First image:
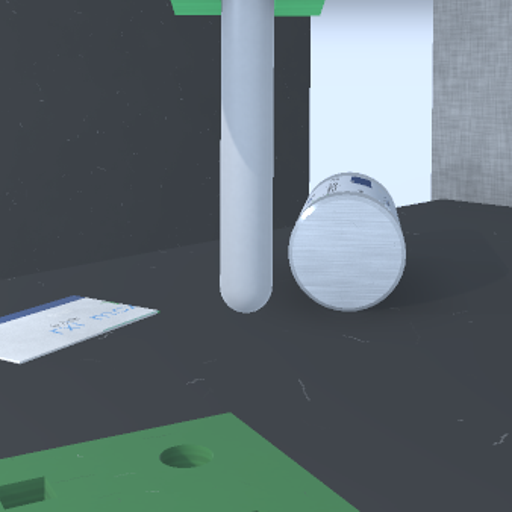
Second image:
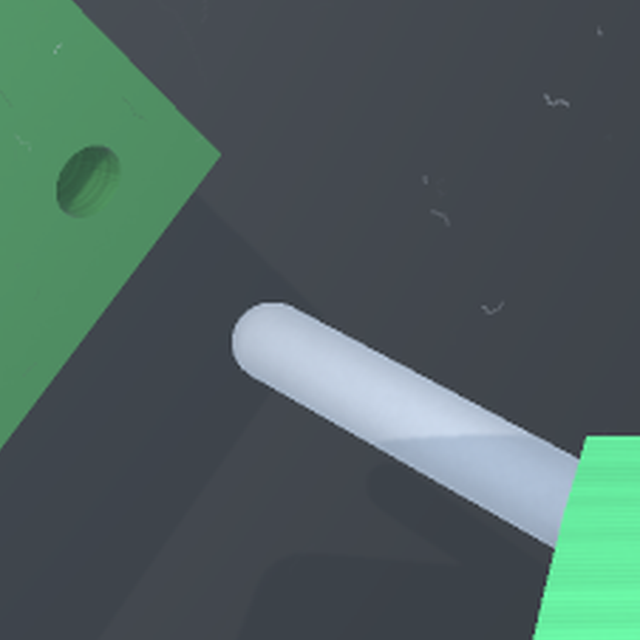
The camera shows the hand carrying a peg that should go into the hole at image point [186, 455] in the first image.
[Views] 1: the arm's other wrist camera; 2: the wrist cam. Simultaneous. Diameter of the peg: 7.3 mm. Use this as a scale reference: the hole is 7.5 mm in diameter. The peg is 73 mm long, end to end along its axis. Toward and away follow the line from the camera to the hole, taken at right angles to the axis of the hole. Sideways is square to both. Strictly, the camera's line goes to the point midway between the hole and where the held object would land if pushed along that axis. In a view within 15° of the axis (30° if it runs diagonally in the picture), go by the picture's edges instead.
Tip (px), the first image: (245, 311)
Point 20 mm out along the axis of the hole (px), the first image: (187, 313)
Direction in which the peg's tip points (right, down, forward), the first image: [-0.01, 1.00, 0.02]
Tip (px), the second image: (245, 326)
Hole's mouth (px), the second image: (89, 182)
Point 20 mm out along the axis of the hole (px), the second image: (230, 257)
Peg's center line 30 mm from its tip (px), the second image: (492, 462)
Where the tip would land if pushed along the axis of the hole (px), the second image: (105, 248)
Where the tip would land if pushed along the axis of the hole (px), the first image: (245, 455)
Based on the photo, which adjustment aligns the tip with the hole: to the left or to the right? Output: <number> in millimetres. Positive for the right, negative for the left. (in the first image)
-8.1
